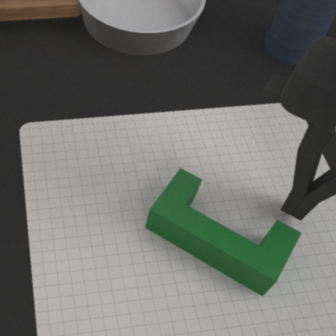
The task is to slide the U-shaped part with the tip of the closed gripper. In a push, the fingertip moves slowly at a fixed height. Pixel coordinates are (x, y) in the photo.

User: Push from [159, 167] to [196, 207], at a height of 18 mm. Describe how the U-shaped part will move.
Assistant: It slides along with almost no turn.
